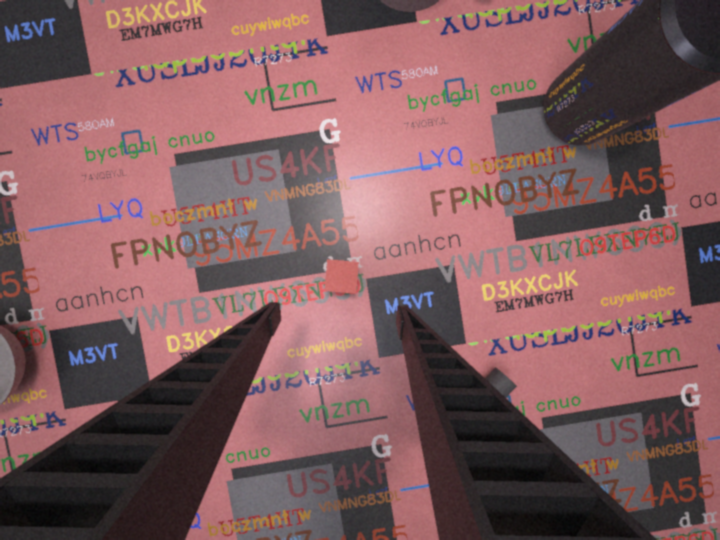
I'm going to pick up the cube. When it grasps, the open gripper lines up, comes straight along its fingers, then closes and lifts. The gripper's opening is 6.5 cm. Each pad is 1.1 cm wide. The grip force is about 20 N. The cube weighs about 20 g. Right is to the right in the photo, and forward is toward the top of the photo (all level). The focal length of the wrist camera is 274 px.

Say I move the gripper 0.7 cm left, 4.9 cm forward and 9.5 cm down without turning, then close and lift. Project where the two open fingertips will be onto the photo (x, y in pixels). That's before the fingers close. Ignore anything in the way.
(302, 238) and (374, 240)

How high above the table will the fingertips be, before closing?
2.2 cm

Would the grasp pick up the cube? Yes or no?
No

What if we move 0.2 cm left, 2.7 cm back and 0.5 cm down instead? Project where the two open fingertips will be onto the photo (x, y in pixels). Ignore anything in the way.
(280, 355) and (392, 358)

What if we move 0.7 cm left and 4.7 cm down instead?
(289, 299) and (377, 301)

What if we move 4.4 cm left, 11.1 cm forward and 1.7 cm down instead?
(214, 126) and (320, 129)

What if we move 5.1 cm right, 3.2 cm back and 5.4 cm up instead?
(377, 423) and (552, 427)

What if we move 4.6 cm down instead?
(298, 299) and (387, 302)

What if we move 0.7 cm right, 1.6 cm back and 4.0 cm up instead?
(271, 367) and (426, 371)

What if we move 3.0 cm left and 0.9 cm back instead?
(228, 327) and (344, 330)

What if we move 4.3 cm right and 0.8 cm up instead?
(358, 313) and (479, 316)
